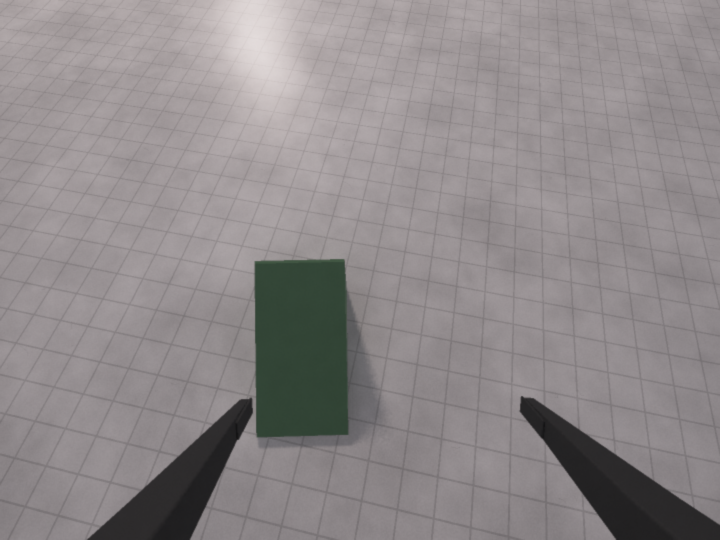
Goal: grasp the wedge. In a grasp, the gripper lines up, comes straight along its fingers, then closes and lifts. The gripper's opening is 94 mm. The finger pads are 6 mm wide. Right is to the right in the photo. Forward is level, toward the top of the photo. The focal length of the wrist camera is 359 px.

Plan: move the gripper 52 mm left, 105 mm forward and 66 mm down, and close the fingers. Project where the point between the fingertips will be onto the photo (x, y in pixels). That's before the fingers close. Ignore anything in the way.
[293, 241]

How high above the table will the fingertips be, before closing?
47 mm

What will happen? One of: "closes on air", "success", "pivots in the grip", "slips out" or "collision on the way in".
closes on air
